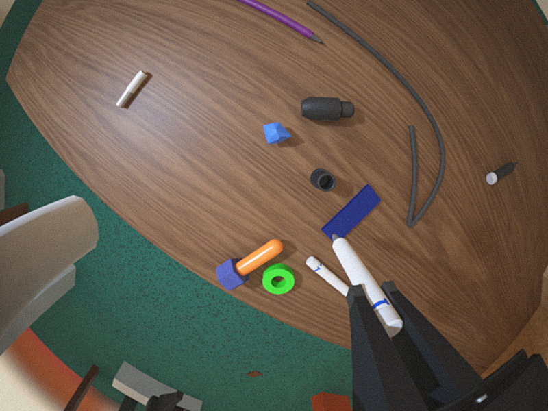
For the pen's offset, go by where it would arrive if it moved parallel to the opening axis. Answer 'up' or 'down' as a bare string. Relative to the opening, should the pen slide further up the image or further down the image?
up
